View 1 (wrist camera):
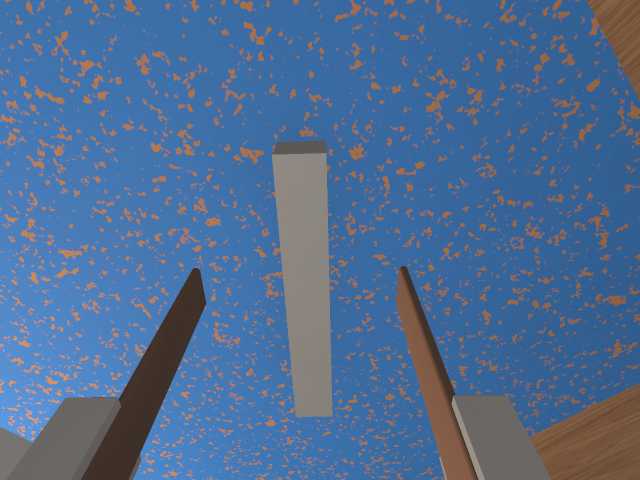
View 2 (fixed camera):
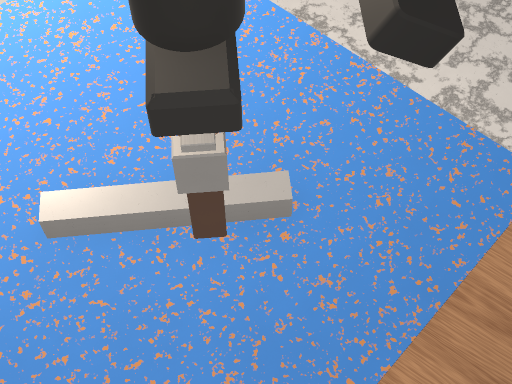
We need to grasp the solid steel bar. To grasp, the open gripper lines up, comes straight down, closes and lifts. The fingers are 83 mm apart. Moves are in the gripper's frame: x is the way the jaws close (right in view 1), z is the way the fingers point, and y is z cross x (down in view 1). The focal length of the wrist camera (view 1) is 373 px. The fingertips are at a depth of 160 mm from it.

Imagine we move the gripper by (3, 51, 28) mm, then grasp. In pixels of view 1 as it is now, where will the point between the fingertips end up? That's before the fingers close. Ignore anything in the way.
(310, 332)

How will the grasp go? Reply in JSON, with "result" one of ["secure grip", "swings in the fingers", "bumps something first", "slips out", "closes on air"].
{"result": "secure grip"}

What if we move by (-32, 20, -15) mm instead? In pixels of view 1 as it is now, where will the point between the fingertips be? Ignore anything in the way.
(223, 346)

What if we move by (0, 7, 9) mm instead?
(301, 287)
